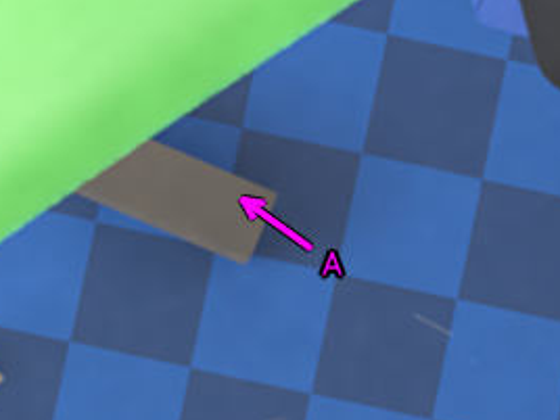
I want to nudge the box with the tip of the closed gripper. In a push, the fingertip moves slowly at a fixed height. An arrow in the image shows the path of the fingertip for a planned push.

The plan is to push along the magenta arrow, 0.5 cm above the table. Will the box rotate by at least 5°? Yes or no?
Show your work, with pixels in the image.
The push goes from (309, 247) to (243, 200).
In the image, it goes mostly left.
The center of mass is at (170, 191).
The push's line passes above the center of mass.
Pushing left, above the center of mass, turns it counterclockwise.
Answer: Yes
